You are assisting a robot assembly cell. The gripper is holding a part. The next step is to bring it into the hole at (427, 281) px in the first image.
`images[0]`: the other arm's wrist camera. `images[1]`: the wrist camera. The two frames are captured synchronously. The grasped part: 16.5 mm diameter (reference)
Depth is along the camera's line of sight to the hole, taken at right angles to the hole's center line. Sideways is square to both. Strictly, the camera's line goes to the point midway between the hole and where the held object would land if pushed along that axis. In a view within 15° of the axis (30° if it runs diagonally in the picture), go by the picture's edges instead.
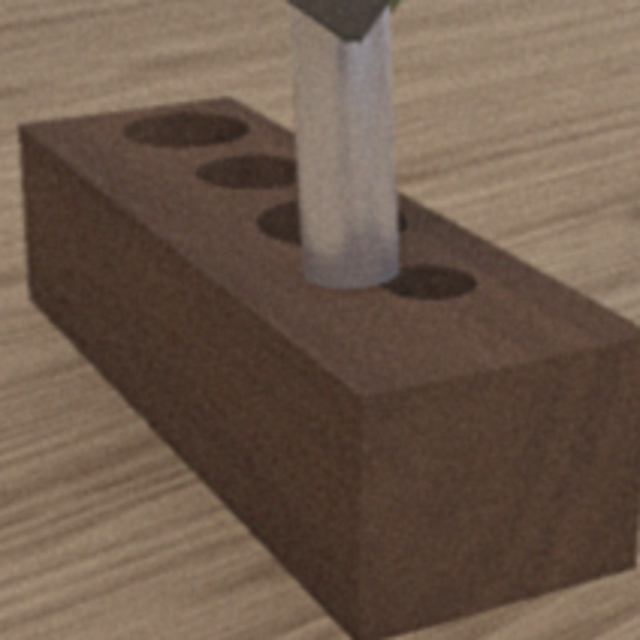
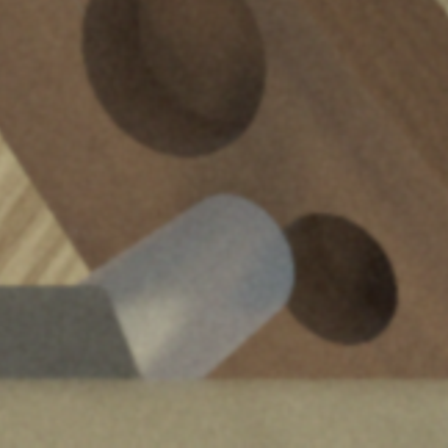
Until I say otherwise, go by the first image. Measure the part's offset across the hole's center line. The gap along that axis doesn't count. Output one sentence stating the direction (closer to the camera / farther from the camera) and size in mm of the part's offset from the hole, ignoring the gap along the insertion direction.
The part is 2.8 mm farther from the camera.
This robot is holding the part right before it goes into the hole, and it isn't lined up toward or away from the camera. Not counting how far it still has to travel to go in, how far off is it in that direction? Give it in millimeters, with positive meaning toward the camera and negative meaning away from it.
-2.8 mm
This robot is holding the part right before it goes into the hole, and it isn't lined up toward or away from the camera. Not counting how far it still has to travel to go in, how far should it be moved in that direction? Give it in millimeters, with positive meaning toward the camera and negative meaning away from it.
+2.8 mm
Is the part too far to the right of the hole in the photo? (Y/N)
N
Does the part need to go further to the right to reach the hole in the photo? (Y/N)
Y
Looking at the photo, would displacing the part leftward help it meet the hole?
No
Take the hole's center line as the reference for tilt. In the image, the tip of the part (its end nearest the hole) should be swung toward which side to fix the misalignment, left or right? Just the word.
left
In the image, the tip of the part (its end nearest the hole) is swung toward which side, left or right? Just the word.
right
